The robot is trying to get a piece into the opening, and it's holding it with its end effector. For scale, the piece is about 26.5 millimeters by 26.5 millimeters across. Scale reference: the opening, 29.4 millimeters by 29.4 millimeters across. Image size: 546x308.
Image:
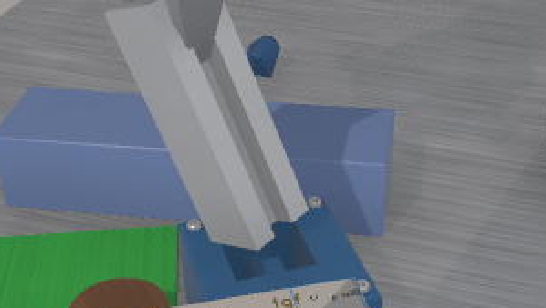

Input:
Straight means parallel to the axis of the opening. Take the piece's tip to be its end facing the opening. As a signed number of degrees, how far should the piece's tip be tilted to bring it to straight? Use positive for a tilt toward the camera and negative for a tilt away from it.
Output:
-11°
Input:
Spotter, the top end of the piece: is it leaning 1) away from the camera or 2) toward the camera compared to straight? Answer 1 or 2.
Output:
1
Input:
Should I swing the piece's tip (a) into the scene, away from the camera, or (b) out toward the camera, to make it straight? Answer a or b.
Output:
a
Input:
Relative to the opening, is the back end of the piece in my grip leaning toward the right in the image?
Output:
No
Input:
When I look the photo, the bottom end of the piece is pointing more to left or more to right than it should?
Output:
right
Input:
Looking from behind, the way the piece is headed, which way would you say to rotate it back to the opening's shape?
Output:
Clockwise.
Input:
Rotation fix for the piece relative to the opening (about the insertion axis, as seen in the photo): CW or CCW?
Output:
CW
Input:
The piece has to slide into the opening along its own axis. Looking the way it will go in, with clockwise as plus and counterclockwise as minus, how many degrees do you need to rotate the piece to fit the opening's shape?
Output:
+30°
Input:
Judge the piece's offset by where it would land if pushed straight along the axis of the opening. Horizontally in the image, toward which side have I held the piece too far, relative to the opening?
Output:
The left.
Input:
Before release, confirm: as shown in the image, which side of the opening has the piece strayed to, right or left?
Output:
Left
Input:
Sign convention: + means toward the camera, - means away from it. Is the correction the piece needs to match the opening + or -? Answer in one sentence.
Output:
The correction is +.
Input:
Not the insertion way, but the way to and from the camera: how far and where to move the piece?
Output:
4.7 mm closer to the camera
